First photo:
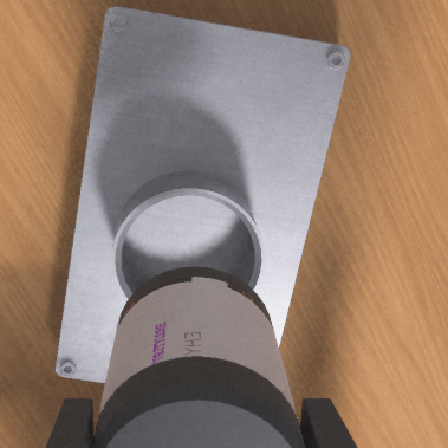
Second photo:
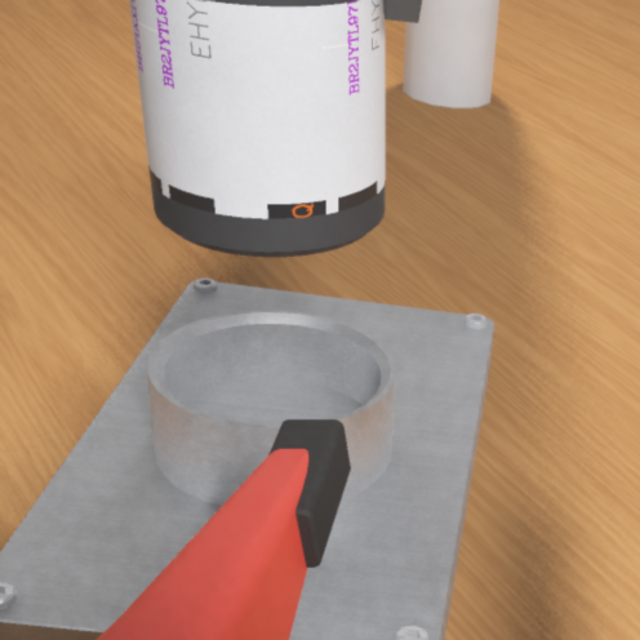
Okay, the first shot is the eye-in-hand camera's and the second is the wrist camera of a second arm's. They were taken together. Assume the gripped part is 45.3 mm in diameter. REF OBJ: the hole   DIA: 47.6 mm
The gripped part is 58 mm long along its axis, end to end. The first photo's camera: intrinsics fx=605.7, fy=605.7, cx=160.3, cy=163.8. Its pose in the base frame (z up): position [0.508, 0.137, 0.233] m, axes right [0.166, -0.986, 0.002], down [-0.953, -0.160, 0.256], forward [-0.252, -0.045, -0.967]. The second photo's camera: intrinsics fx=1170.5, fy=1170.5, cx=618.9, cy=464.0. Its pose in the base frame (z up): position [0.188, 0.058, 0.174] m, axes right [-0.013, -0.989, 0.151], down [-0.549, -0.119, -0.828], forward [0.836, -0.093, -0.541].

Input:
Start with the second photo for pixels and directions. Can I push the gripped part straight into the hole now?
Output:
No. Swing the gripped part's rear end 2° to the right, pivoting on its leading end. Move the gripped part 6.0 mm further from the camera. Then slide it straight in.
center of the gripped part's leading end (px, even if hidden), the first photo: (194, 335)
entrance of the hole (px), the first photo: (188, 261)
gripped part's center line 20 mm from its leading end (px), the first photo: (195, 375)
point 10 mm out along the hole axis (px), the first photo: (189, 274)
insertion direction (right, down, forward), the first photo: [0.00, -0.26, 0.97]
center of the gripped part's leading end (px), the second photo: (272, 215)
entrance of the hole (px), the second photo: (275, 364)
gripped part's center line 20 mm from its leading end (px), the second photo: (267, 118)
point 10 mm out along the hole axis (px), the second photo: (274, 325)
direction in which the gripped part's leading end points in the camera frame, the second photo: [-0.11, 0.83, 0.55]
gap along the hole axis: 38.5 mm
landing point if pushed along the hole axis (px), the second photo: (274, 377)
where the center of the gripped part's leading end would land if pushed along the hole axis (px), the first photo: (188, 277)
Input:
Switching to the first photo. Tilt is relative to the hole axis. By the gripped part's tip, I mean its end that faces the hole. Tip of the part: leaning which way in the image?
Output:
Right
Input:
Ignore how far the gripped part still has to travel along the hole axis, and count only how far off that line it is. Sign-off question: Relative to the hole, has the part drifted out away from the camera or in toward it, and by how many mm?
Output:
Out away from the camera, 6.0 mm
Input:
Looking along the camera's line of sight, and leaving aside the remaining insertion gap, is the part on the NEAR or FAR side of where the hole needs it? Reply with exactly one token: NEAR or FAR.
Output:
FAR
